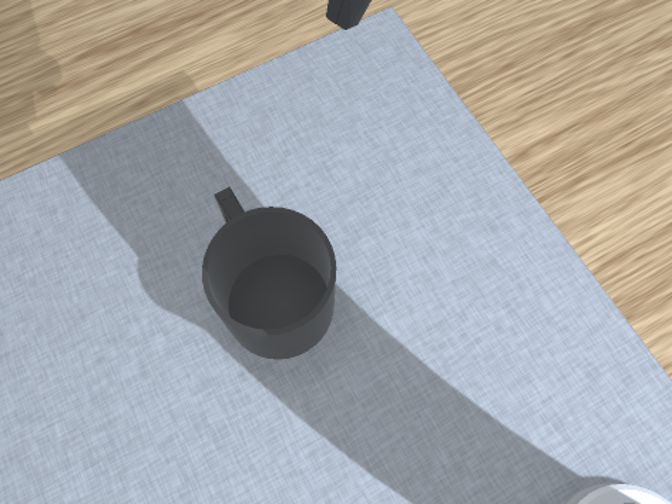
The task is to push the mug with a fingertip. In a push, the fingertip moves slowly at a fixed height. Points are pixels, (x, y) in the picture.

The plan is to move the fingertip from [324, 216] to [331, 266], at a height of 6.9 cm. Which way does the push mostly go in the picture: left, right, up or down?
down

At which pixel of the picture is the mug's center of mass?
[271, 283]

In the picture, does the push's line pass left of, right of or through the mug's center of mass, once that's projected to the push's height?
Right of it

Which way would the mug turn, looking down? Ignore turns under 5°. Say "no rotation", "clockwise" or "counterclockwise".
clockwise
